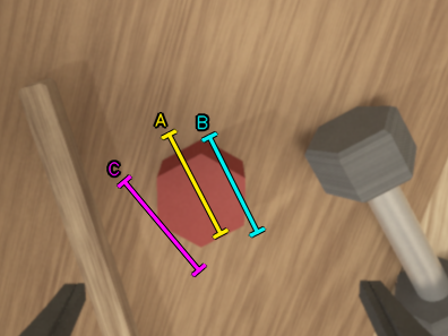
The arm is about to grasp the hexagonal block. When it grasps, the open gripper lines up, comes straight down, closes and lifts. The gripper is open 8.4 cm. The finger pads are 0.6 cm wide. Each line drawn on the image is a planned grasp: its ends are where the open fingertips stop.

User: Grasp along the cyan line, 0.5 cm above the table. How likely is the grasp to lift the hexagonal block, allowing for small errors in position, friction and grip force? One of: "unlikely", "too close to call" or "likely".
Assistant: unlikely
